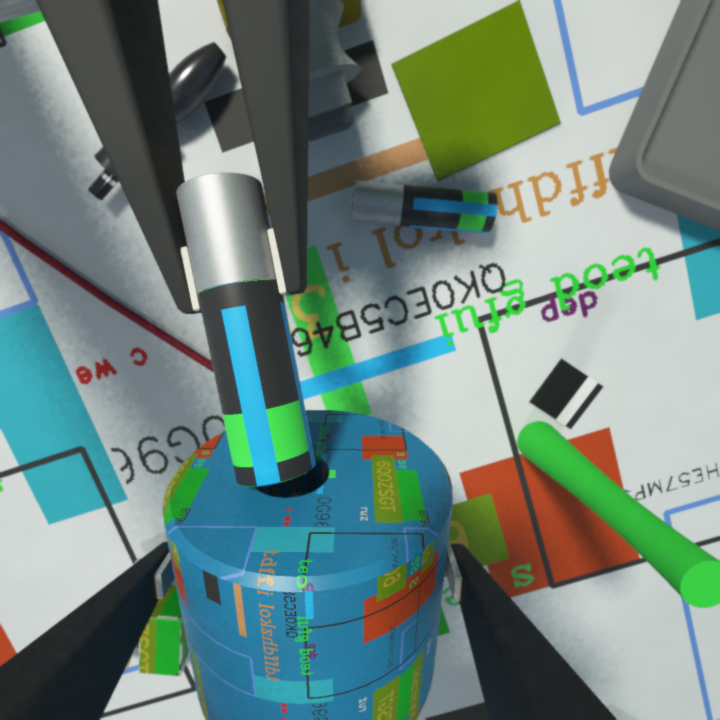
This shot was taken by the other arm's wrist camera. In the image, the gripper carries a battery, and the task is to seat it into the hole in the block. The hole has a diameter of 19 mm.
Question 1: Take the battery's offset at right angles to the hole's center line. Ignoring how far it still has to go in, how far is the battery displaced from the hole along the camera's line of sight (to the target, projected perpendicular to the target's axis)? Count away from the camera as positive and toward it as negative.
-4 mm

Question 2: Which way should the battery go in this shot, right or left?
It should go right.

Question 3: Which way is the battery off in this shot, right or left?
It's off to the left.

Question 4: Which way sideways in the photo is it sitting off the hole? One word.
left

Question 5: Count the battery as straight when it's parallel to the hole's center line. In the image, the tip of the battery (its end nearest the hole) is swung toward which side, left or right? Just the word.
right

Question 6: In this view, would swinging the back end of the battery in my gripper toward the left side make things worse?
Yes

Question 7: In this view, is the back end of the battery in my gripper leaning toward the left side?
Yes

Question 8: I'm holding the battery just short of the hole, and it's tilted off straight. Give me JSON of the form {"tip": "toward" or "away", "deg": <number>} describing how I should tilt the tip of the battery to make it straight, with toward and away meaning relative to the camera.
{"tip": "away", "deg": 19.2}

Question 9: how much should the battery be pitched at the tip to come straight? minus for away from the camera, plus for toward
-19.2°
